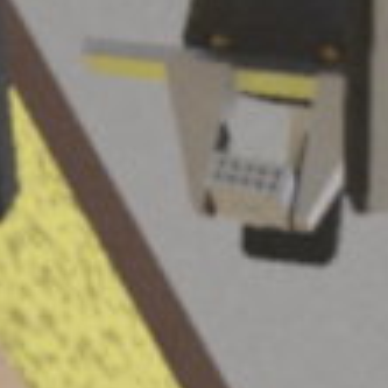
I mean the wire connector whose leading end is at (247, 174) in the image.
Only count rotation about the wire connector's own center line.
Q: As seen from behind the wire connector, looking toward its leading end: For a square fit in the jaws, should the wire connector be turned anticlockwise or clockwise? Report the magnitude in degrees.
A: 4 degrees clockwise
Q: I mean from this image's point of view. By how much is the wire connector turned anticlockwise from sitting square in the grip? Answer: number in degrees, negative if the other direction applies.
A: -4
